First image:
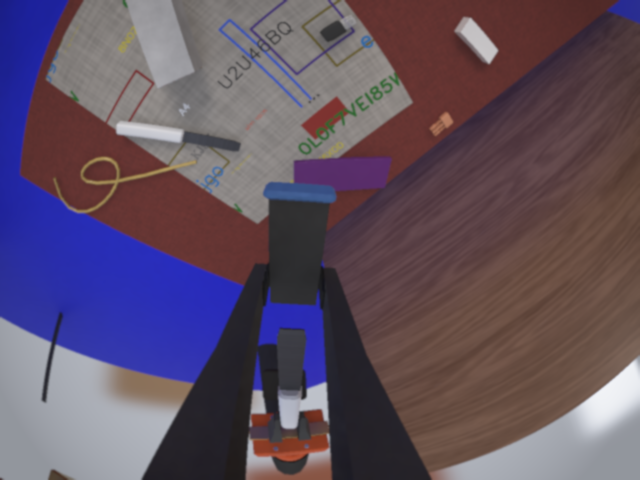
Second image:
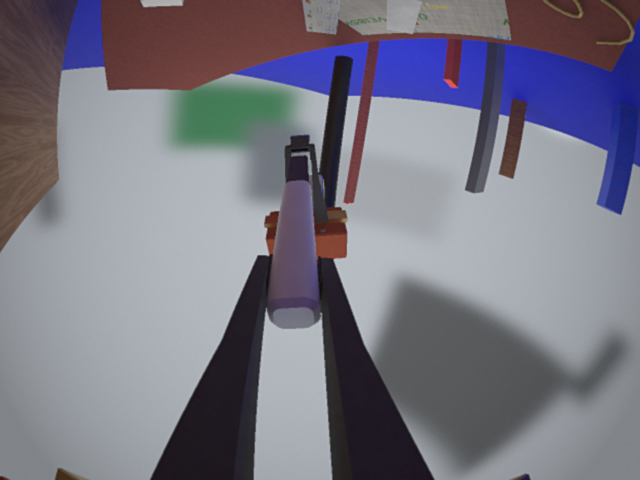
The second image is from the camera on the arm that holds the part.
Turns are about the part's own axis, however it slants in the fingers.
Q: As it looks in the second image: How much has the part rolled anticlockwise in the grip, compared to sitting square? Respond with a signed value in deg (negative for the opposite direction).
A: +7
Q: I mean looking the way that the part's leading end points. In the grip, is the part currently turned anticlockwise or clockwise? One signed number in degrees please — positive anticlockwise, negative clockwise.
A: +7
